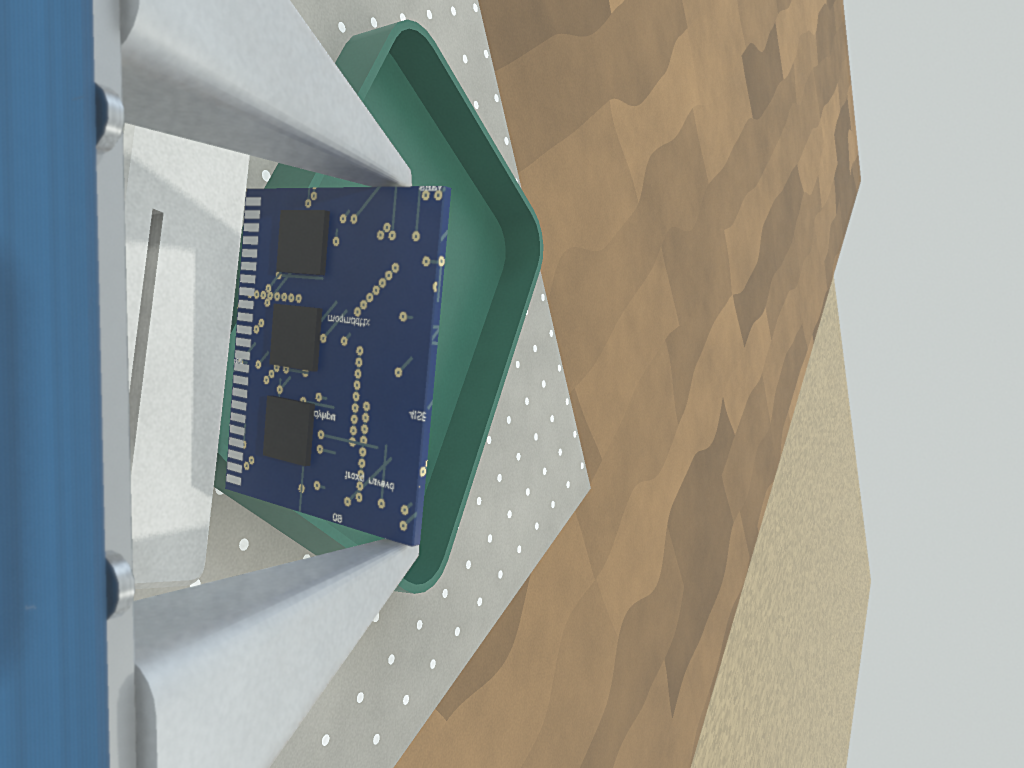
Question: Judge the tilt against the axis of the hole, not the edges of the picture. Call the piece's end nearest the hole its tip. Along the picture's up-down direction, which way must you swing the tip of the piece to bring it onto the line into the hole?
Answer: Downward

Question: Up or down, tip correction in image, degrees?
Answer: Down 7.9°

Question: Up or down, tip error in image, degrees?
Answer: Up 7.9°

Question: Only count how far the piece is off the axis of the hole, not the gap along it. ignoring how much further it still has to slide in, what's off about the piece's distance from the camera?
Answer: it's too far

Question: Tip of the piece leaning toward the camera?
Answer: No

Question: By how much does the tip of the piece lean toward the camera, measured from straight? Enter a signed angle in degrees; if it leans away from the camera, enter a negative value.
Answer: -5.1°

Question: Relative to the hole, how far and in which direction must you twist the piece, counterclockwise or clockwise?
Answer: Twist it 9.7° clockwise.

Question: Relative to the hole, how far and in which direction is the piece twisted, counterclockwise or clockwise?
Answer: It's twisted 9.7° counterclockwise.
